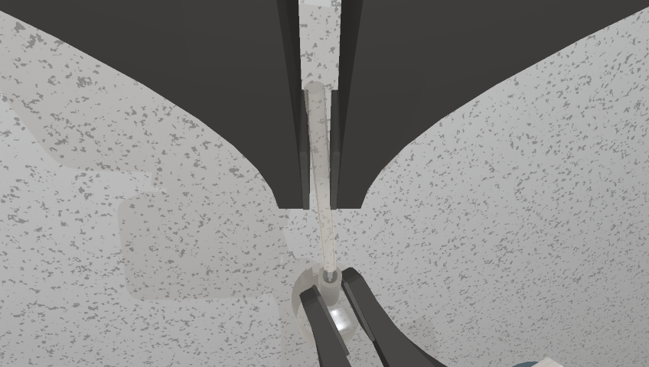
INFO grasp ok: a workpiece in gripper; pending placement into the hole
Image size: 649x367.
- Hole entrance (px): (330, 275)
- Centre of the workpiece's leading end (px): (329, 266)
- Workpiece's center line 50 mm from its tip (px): (321, 165)
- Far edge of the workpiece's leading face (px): (330, 260)
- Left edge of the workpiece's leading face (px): (323, 266)
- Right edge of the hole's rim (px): (337, 276)
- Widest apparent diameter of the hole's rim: 15 px
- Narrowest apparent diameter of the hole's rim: 15 px
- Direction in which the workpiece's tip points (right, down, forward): [0.05, 0.63, 0.78]
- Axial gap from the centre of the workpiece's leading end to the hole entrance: 7.1 mm
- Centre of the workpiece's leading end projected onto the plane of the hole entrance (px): (329, 272)
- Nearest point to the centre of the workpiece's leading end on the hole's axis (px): (330, 269)

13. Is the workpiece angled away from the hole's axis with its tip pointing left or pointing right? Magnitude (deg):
Right, 3.9°

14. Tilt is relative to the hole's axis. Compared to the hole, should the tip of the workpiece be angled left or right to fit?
Left.

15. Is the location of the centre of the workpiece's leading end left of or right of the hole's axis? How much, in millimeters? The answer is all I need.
Left, 0.3 mm

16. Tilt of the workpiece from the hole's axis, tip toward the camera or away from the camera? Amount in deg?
Toward, 11.6°

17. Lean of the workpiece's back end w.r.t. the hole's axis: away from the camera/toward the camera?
Away

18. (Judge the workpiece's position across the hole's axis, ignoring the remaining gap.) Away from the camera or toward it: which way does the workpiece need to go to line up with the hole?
toward

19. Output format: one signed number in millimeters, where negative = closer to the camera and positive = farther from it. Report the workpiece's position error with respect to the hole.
1.1
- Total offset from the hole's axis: 1.1 mm
